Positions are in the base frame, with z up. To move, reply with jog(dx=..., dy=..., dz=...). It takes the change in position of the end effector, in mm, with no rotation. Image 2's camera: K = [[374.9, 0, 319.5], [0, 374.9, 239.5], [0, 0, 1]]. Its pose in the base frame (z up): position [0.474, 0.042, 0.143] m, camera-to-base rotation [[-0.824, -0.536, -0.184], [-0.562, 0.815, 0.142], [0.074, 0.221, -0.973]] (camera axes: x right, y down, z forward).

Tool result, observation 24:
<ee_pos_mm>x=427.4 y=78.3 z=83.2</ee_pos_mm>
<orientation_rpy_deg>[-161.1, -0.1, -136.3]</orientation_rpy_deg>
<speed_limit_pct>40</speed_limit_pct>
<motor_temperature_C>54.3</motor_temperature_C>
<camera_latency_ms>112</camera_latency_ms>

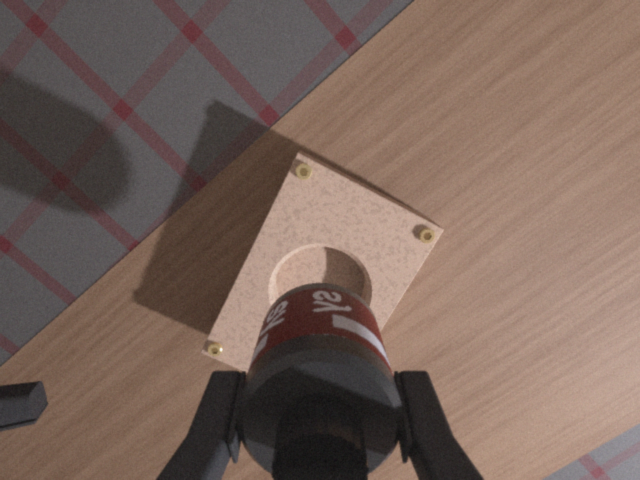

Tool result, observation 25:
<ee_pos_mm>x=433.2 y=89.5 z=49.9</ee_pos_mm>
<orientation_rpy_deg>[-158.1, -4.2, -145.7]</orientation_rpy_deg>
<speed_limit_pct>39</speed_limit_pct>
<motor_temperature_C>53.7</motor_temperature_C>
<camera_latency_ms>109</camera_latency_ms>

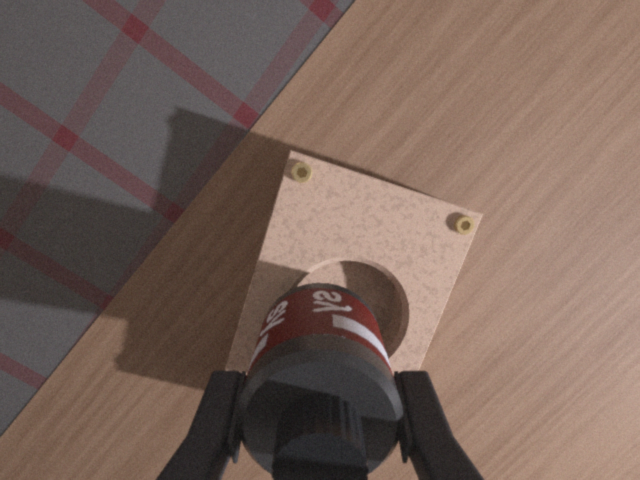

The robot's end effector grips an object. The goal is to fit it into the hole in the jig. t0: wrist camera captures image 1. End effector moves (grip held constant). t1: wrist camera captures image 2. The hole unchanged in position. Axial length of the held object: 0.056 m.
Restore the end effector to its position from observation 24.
jog(dx=-5.8, dy=-11.2, dz=33.3)
